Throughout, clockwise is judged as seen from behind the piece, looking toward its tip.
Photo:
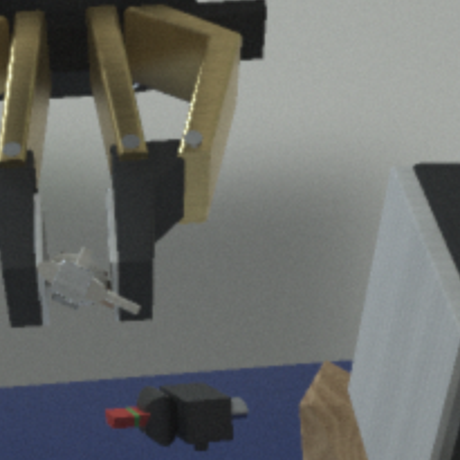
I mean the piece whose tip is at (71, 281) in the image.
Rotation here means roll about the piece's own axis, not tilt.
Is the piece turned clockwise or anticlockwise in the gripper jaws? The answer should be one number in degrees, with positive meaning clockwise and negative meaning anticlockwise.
-28
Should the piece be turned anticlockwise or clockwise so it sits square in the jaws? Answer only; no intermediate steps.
clockwise
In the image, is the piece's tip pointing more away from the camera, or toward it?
toward
